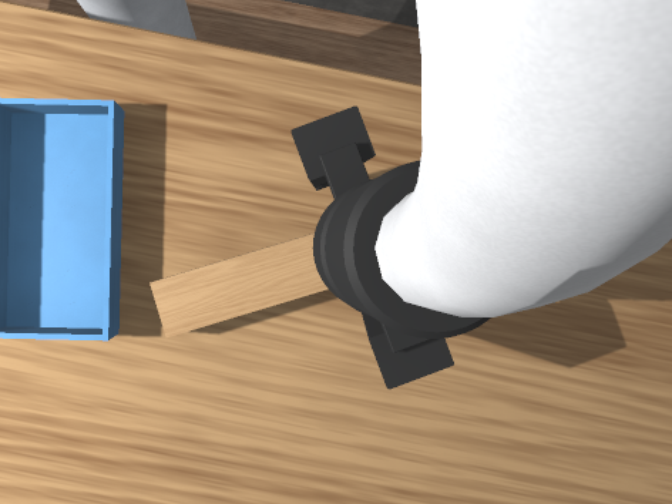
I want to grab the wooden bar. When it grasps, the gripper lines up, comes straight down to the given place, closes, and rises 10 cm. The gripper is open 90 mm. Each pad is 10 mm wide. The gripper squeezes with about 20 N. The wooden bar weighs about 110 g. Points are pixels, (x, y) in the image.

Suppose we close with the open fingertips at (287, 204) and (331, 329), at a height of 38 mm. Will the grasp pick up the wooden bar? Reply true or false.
false
